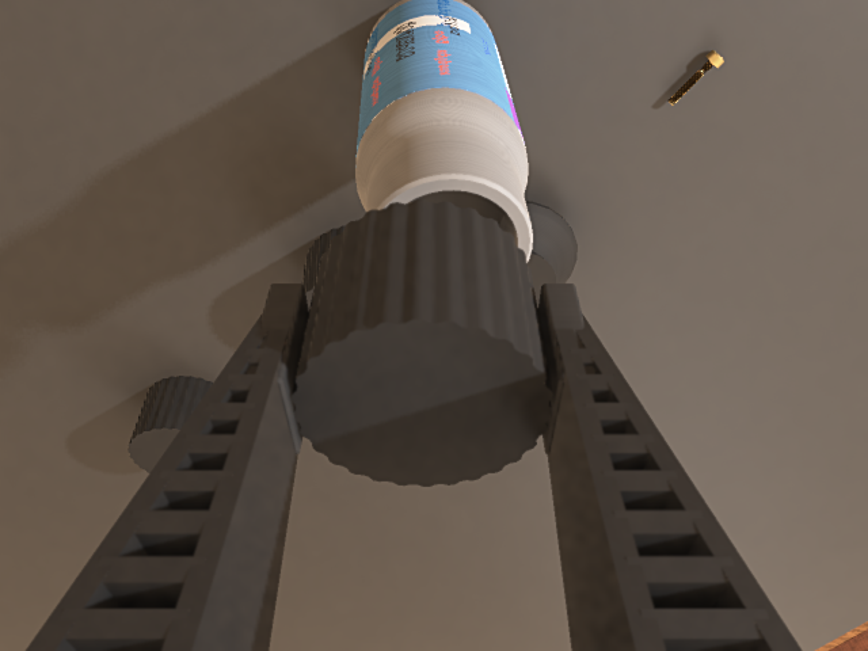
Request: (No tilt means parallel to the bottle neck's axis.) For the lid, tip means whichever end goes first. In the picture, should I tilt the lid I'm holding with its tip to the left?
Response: Yes
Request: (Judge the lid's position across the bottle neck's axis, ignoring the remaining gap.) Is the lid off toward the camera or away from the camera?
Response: toward the camera
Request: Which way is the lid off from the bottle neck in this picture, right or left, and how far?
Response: Left, 6 mm
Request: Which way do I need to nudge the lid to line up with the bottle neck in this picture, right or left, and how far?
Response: Right, 6 mm
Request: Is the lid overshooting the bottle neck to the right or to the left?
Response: left
